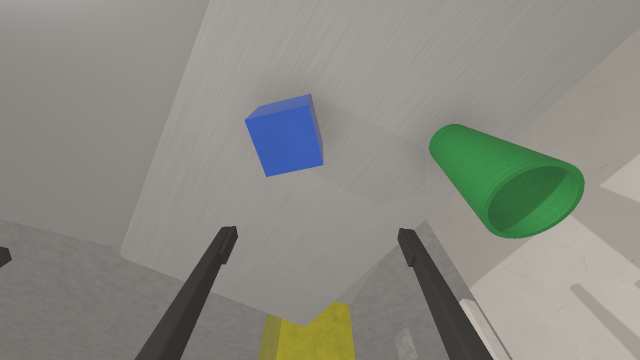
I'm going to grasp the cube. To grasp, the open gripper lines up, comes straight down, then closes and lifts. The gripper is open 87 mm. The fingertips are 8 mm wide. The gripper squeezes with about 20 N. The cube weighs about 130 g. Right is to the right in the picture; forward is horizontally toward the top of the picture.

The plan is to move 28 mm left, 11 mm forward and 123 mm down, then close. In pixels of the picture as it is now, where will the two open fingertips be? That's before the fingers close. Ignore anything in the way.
[245, 137] and [335, 138]

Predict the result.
It's held firmly, and lifts cleanly.

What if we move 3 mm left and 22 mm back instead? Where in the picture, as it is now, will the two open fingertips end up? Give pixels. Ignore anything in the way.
[238, 259] and [387, 261]

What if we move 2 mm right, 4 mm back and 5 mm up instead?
[240, 242] and [404, 244]

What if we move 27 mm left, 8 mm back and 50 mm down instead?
[223, 193] and [340, 195]

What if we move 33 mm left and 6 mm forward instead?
[172, 222] and [337, 225]

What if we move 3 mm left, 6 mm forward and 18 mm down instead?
[240, 203] and [386, 205]

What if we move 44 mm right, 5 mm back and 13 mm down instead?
[318, 222] and [463, 224]

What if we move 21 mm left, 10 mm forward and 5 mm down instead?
[199, 210] and [359, 212]

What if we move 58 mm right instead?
[344, 231] and [504, 233]
